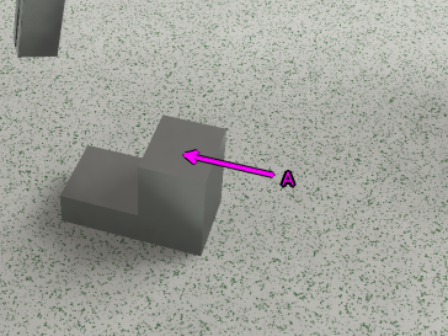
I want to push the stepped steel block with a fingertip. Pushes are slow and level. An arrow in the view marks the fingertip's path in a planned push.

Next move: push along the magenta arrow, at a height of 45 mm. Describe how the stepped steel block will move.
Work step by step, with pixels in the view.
The push goes from [272, 174] to [185, 155].
In the view, it goes mostly left.
The center of mass is at [159, 187]. Projected to the push's height, it's at [160, 149].
The push's line passes through the center of mass.
Pushing left, through the center of mass, slides it with almost no turn.
Answer: It slides along with almost no turn.
